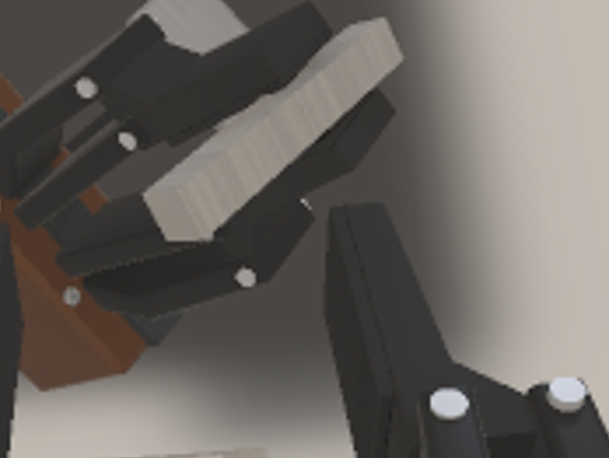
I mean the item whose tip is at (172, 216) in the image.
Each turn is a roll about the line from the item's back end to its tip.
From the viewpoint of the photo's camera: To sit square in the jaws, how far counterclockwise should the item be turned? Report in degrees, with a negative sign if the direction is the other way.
11
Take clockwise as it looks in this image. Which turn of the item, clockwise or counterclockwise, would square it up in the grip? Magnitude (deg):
counterclockwise, 11°
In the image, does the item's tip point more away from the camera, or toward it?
toward
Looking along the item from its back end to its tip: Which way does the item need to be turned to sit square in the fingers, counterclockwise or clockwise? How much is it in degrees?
clockwise, 11°
